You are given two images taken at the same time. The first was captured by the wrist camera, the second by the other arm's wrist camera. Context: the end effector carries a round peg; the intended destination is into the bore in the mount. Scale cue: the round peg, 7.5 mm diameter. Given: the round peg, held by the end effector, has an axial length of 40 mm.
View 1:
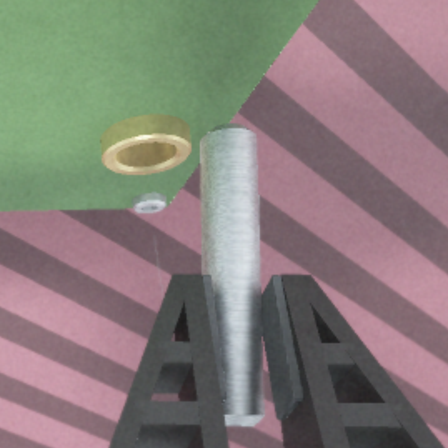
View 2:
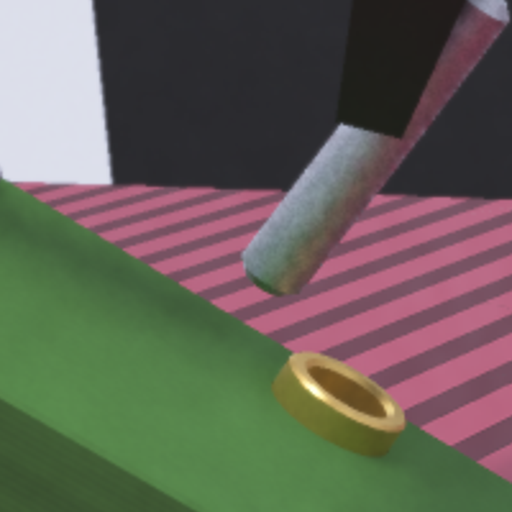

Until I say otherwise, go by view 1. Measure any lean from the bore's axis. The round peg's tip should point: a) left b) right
a
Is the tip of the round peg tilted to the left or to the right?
The tip is tilted to the right.
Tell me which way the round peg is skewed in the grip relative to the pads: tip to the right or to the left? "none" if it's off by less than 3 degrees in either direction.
none
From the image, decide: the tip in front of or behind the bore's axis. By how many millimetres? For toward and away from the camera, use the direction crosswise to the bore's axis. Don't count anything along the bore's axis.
10.2 mm in front
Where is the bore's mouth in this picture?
x=146, y=157
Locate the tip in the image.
x=227, y=131
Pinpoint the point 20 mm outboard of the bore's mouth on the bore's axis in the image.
x=157, y=280
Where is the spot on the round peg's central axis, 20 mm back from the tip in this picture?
x=230, y=273
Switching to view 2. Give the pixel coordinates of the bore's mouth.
x=350, y=388
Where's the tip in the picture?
x=264, y=282
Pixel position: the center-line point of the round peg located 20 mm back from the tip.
x=375, y=136
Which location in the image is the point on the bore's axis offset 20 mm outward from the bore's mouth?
x=458, y=231
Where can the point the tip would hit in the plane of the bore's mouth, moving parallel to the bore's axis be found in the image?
x=250, y=302
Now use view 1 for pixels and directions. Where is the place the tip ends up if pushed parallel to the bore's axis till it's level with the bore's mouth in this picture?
x=225, y=113
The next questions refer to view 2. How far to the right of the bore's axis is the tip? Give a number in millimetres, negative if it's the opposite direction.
-13.8
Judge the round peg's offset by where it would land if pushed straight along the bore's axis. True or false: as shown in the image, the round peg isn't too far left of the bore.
False
